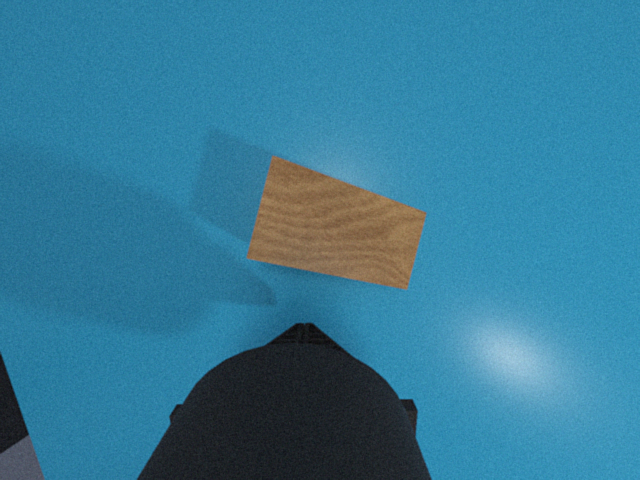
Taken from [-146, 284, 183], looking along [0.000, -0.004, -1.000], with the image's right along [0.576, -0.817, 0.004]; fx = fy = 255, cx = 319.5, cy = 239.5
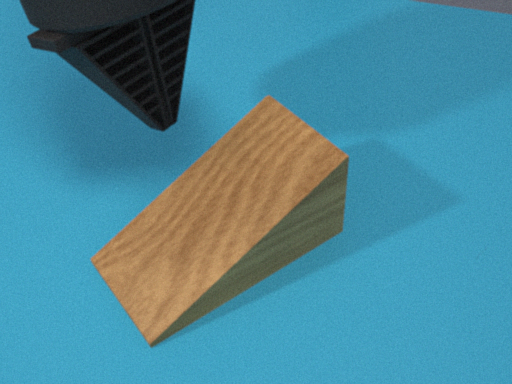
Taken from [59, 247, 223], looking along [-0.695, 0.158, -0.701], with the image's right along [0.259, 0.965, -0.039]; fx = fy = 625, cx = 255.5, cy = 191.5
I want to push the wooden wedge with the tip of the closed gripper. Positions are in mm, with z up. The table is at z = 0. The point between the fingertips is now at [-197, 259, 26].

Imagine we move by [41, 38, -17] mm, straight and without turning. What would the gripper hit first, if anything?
The wooden wedge

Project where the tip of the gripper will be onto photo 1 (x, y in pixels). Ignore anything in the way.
[294, 240]

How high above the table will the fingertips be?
9 mm

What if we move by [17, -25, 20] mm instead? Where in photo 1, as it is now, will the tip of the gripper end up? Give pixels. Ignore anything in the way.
[358, 344]

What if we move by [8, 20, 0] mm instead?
[285, 300]

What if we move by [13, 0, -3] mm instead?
[317, 310]
